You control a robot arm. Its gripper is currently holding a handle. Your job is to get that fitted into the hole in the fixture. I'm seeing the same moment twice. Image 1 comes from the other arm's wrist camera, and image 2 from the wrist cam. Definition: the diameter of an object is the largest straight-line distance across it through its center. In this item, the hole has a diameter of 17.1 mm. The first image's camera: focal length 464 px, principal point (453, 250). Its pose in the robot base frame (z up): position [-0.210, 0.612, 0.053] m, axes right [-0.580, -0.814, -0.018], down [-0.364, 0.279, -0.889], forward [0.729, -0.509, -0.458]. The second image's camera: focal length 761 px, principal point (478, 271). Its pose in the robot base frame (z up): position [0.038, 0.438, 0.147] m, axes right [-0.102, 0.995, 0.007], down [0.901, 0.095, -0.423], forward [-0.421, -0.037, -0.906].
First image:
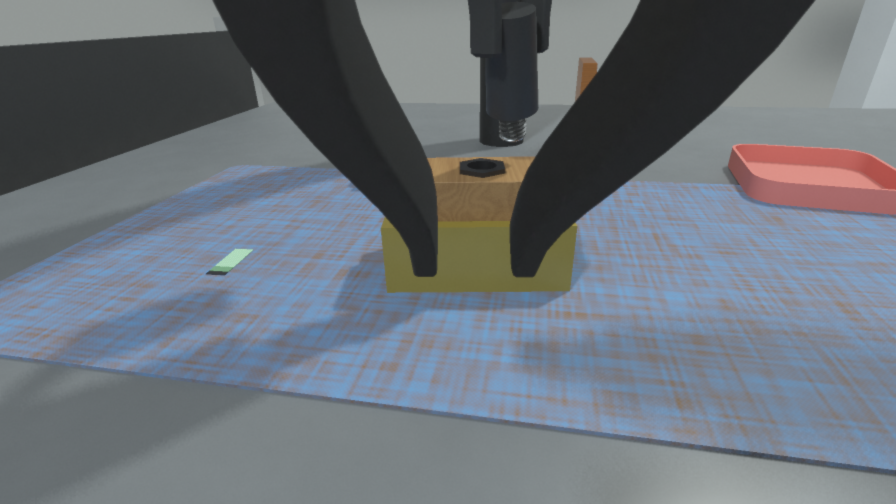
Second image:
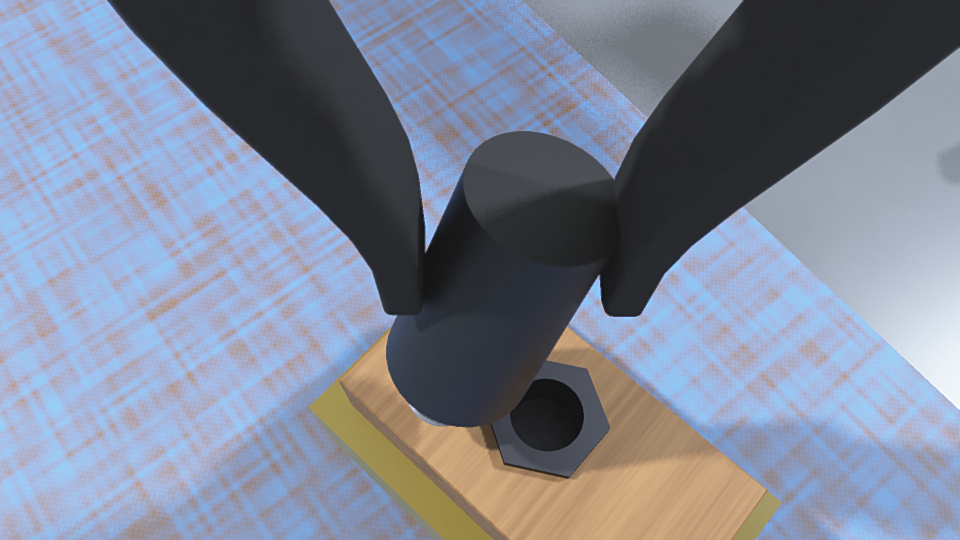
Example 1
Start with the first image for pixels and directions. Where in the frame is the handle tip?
(512, 135)

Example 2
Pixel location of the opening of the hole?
(481, 165)

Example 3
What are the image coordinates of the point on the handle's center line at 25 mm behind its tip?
(511, 95)

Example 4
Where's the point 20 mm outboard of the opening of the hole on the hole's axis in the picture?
(482, 129)

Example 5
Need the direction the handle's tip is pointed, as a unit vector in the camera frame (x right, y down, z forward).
[0.11, 0.72, 0.69]

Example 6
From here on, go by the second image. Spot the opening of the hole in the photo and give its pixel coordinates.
(546, 414)

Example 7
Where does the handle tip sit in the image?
(440, 393)

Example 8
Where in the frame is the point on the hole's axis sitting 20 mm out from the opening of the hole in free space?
(555, 389)

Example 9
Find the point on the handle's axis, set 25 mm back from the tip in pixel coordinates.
(469, 338)

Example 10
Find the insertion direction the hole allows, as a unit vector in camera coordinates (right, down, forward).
[-0.01, 0.42, 0.91]

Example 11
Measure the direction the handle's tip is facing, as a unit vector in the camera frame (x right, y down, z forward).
[-0.26, 0.54, 0.80]

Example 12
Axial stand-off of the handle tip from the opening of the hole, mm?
13 mm

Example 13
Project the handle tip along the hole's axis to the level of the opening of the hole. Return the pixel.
(442, 409)

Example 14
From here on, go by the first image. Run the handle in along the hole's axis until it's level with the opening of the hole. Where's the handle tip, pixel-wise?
(511, 157)

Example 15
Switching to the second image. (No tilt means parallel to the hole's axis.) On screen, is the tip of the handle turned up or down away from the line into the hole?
down

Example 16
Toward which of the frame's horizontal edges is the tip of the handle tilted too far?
Toward the bottom edge

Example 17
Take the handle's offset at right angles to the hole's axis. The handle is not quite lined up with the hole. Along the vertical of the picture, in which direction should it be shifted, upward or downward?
Downward

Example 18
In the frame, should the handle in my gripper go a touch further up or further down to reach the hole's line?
down

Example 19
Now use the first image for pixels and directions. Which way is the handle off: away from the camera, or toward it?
away

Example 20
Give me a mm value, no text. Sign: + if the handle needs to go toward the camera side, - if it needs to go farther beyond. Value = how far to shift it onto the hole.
17
